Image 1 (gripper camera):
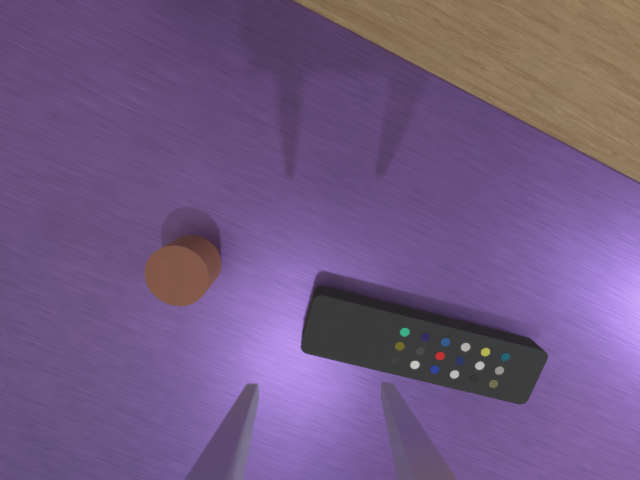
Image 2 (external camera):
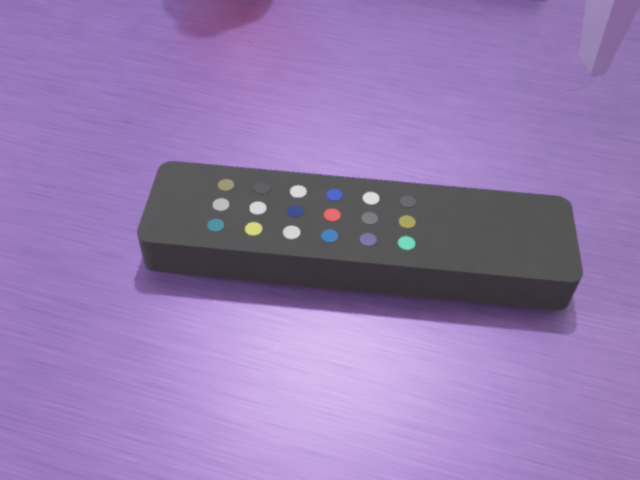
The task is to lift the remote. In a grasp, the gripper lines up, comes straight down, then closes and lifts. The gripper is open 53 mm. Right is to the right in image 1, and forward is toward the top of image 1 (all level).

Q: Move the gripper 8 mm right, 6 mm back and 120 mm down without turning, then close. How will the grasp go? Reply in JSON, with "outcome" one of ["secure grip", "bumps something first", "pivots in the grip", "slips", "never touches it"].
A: {"outcome": "bumps something first"}
